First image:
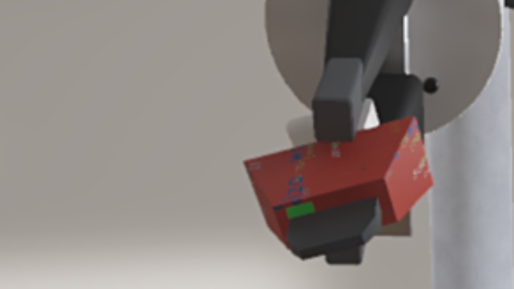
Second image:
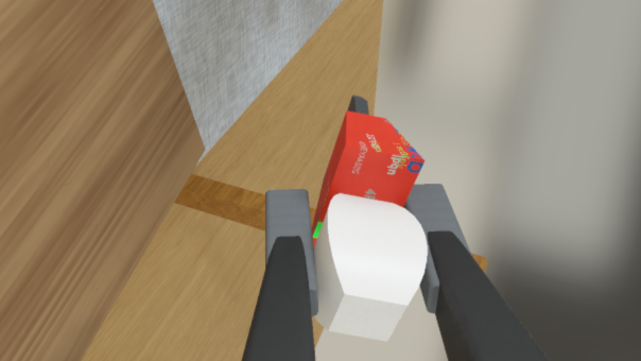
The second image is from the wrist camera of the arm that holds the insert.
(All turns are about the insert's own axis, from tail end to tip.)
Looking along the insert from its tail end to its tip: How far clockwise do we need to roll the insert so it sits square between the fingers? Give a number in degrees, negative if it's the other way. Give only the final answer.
-13.5
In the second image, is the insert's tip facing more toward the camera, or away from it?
Away
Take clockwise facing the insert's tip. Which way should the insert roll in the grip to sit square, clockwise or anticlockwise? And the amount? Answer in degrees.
Clockwise, 13.5 degrees
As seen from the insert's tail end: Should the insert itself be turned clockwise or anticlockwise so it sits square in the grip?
Anticlockwise
